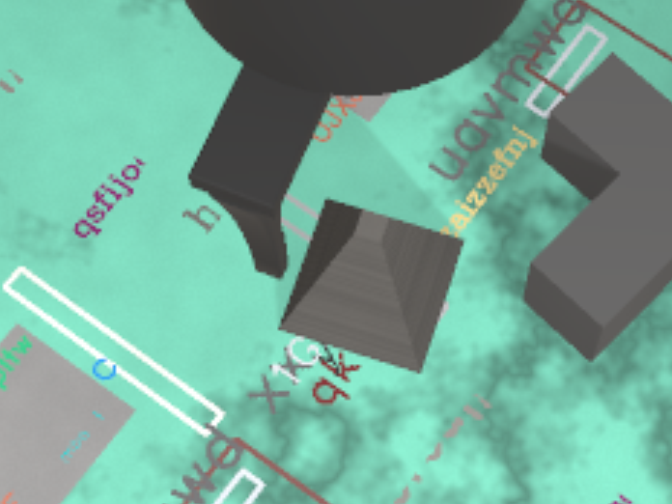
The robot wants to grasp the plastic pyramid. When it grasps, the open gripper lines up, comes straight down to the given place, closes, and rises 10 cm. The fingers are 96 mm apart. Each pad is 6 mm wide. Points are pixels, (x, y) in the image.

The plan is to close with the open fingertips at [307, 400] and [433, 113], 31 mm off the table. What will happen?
It's held firmly, and lifts cleanly.
